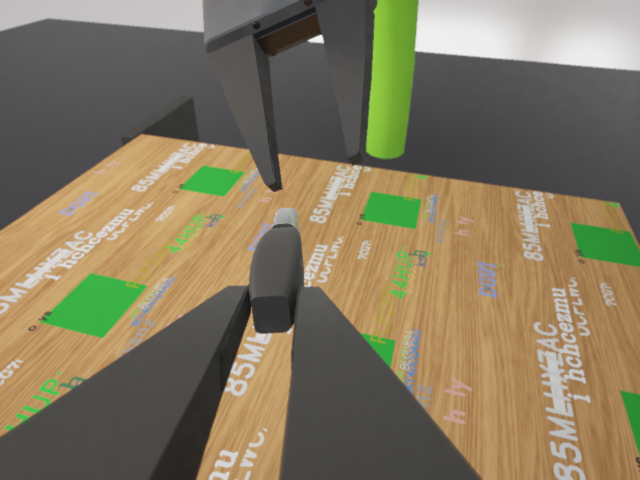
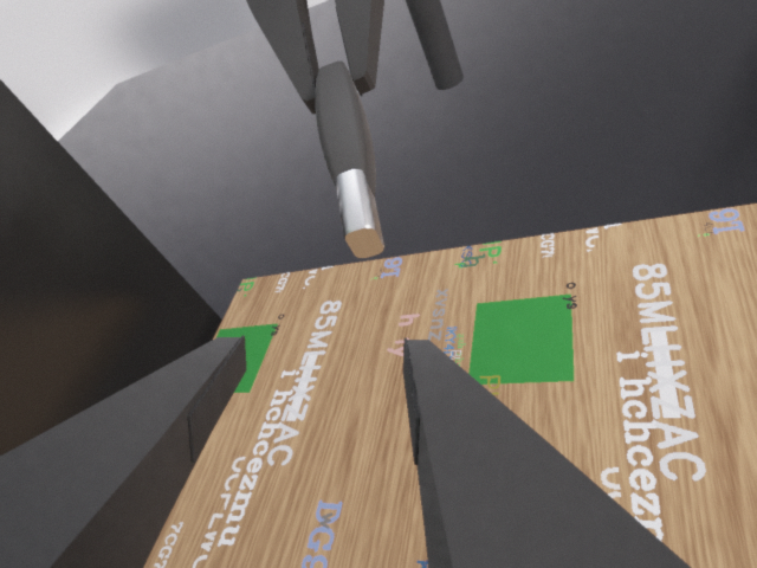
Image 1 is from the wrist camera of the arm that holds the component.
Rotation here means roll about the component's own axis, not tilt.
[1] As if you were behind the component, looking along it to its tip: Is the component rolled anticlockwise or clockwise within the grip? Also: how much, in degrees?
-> anticlockwise, 4.8°
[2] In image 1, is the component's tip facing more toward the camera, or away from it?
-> away
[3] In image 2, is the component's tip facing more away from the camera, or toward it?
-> toward
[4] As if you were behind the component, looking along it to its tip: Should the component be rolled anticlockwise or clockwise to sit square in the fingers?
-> clockwise
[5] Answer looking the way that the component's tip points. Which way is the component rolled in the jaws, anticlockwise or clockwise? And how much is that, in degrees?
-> anticlockwise, 4.8°
